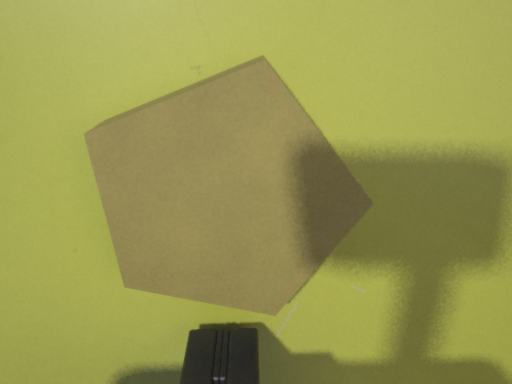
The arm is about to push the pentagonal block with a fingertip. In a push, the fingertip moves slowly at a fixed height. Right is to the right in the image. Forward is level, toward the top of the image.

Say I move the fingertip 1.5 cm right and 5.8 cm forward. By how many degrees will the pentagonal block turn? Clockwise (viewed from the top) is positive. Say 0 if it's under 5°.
-31

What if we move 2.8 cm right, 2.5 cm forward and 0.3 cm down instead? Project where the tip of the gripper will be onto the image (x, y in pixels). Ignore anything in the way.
(311, 280)
